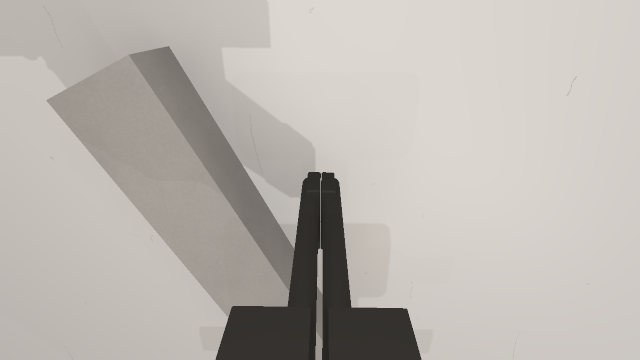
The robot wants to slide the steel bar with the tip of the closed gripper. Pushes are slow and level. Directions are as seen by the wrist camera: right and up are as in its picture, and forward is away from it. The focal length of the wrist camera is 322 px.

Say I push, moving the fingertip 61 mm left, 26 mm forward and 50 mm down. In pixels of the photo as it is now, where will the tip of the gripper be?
(193, 302)

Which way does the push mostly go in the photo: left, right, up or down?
left

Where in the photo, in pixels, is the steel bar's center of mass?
(231, 236)

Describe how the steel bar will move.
It slides, and turns clockwise by about 40° (seen from above).
